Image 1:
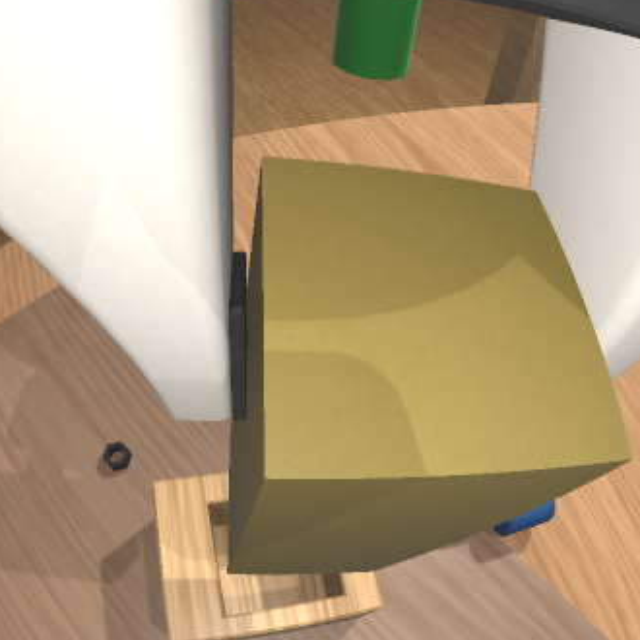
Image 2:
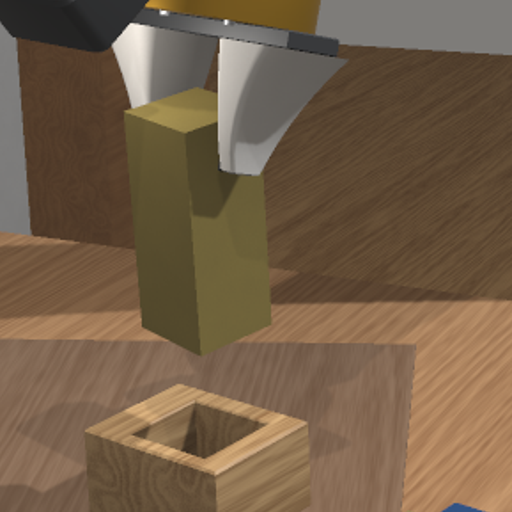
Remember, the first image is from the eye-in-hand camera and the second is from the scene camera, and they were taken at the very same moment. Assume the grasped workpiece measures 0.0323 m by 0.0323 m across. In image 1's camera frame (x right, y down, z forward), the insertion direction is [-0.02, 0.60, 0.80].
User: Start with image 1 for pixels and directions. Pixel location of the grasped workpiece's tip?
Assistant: (300, 504)

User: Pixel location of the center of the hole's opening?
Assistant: (274, 549)

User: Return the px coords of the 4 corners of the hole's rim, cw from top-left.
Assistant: (207, 503), (319, 485), (344, 594), (223, 616)

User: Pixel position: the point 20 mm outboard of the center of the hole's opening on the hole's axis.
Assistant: (278, 534)

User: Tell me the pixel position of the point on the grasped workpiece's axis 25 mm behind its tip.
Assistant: (323, 474)

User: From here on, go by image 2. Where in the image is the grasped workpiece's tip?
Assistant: (206, 325)

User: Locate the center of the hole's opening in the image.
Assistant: (199, 428)

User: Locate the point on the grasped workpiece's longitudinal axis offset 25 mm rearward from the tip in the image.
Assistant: (202, 260)

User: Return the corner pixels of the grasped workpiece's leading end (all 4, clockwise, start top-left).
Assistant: (142, 327), (211, 297), (271, 324), (201, 356)

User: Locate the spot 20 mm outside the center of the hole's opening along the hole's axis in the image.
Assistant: (196, 375)

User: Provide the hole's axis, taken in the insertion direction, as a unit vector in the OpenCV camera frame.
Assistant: [0.05, 0.97, 0.24]

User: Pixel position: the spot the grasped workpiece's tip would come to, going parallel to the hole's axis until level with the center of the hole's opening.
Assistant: (211, 429)

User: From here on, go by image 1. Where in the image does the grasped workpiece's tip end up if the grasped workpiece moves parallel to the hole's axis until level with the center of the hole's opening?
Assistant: (287, 541)

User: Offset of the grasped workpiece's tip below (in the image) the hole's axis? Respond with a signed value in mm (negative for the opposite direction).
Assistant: -2.4

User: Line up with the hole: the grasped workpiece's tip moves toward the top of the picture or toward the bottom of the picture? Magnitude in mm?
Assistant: 2.4 mm down

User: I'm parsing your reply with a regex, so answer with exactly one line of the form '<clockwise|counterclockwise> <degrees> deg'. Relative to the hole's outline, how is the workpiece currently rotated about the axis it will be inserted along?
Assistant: clockwise 9 deg

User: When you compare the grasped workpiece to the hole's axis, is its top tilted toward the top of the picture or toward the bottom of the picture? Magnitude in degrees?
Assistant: 4° down

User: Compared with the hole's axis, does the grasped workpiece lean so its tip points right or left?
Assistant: Left

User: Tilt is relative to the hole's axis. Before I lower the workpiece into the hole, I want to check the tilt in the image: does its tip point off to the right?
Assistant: No
